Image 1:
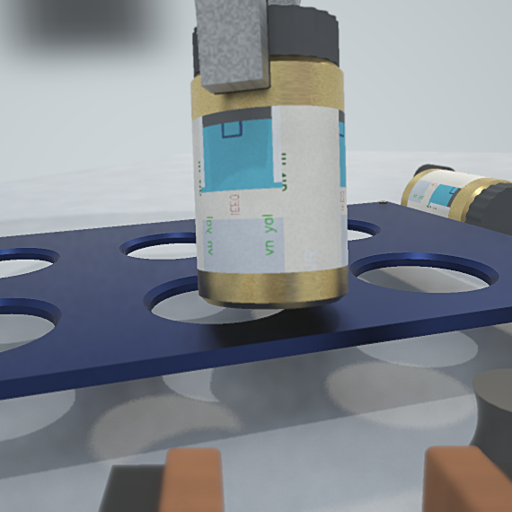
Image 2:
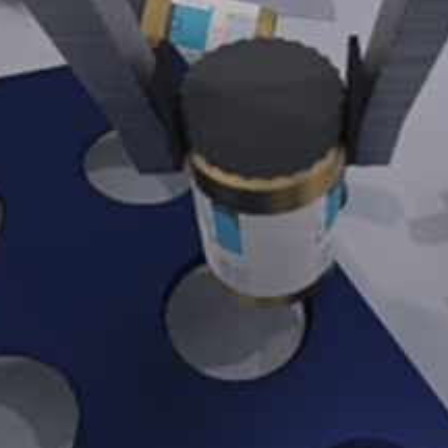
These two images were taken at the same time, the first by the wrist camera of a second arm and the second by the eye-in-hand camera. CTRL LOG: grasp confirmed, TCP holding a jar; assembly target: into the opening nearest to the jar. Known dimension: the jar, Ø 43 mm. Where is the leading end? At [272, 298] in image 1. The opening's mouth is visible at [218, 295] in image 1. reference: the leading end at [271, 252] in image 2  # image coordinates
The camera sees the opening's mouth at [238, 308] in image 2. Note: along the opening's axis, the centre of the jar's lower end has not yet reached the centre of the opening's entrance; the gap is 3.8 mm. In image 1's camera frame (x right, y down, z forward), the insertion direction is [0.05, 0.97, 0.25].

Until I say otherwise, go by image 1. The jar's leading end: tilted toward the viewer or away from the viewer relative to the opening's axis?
toward
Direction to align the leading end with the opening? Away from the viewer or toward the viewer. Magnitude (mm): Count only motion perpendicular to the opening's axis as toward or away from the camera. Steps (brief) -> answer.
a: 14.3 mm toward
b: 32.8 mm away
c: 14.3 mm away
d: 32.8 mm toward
Image 1: leading end at [272, 298], opening at [218, 295]
Image 2: leading end at [271, 252], opening at [238, 308]
Let g be the gap along the axis, d the offset away from image 1's camera, and s the offset to the right in image 1
s ≈ 16.4 mm
In image 1 it looks -1.3 mm out along the axis: 0.95 g + 0.33 d - 0.02 s = -1.3
In image 2 it looks 6.8 mm across the axis (right is positive): -0.92 d - 0.39 s = 6.8
Solving: g = 4.0 mm, d = -14.3 mm
Final answer: c
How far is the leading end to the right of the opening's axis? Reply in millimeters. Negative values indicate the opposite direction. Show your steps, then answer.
Leading end at [272, 298], opening at [218, 295]
Gap along the axis ≈ 3.8 mm
Pushed straight in, it lands at [272, 310]
Its miss has a component of 53.7 px to the right
Scale that way ≈ 3.28 px/mm
Offset = 53.7 / 3.28 = 16.4 mm
Final answer: 16.4
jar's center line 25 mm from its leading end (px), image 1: [269, 212]
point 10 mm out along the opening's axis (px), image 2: [242, 291]
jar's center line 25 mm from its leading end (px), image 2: [269, 208]
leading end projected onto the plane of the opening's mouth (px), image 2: [270, 259]
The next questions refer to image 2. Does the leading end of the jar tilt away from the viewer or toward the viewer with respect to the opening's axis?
away
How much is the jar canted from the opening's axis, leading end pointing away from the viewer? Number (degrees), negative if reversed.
5
